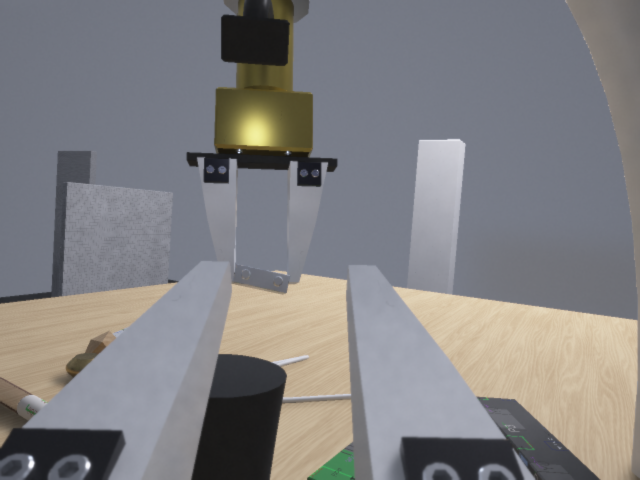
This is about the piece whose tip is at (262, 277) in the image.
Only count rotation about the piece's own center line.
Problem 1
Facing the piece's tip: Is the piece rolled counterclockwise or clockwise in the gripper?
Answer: Clockwise
